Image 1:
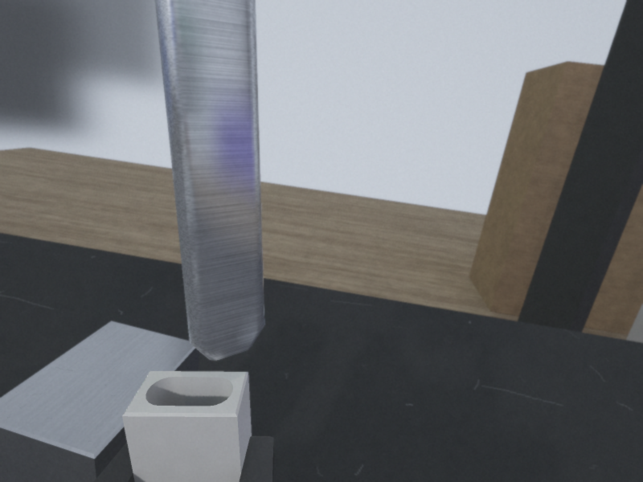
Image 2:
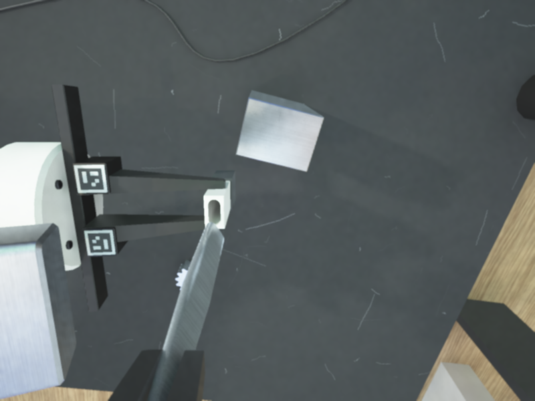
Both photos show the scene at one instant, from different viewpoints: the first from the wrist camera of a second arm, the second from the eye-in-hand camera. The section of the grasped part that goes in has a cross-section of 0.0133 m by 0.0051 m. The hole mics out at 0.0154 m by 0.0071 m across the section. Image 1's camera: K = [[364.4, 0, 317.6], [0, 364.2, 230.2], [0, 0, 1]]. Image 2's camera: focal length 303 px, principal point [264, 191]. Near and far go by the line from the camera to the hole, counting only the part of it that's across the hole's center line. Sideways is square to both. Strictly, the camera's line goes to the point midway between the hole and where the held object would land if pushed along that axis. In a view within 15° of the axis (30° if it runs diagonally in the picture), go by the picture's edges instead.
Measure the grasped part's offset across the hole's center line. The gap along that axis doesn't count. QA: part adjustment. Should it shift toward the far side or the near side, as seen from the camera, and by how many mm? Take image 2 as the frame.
Near side, 6.1 mm
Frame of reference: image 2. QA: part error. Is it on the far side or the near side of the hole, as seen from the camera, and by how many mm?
Far side, 6.1 mm
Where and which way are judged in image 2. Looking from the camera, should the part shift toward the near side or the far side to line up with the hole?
Near side
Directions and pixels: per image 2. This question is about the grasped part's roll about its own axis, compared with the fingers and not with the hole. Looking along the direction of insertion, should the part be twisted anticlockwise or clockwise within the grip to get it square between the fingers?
clockwise
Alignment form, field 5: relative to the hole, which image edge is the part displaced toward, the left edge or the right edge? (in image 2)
Right edge
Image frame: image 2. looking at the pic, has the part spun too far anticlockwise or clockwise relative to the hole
anticlockwise
